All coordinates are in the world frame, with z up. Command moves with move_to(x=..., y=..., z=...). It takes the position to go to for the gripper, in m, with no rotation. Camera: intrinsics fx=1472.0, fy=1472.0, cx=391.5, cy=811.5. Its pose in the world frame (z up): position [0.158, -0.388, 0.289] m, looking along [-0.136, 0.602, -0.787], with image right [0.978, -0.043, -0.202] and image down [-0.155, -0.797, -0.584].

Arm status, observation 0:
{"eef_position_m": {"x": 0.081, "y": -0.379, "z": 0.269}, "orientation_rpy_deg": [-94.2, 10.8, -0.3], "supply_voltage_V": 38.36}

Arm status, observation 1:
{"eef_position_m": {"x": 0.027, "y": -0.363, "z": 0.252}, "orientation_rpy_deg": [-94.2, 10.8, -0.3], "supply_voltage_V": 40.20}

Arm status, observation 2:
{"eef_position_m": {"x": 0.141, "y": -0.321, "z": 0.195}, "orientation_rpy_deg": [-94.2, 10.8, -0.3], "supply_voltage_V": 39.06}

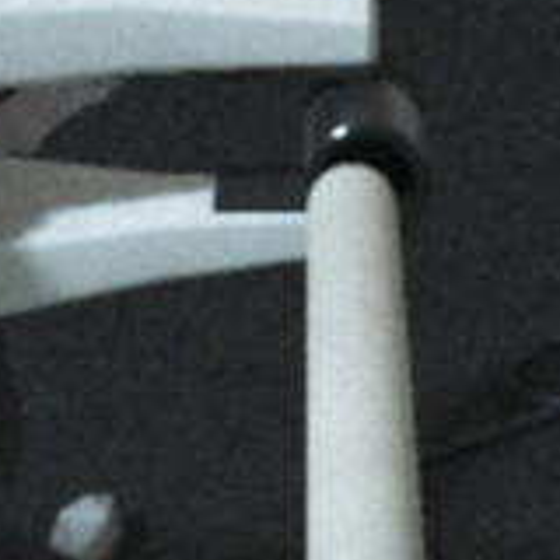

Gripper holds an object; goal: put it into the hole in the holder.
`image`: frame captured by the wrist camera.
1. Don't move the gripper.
move_to(x=0.141, y=-0.321, z=0.195)

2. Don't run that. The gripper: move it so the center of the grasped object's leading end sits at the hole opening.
move_to(x=0.143, y=-0.312, z=0.192)

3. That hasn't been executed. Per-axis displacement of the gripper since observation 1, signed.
{"x": 0.114, "y": 0.042, "z": -0.057}
